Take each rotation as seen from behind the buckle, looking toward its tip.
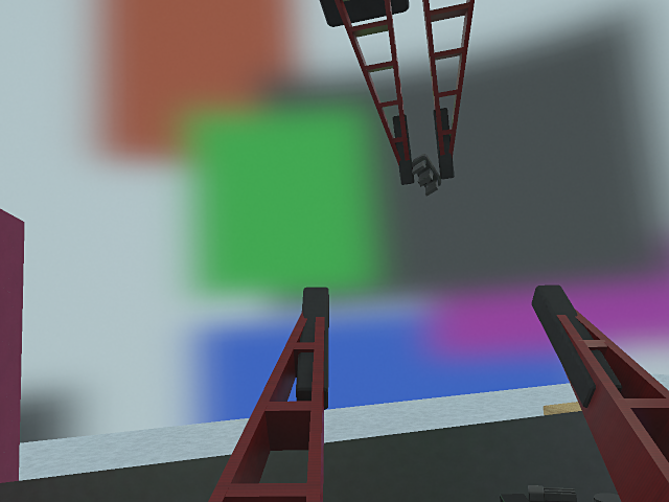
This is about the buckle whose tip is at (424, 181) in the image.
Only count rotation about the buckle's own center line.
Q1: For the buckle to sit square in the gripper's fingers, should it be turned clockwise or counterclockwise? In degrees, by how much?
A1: 24° counterclockwise
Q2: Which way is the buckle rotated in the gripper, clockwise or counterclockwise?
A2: clockwise
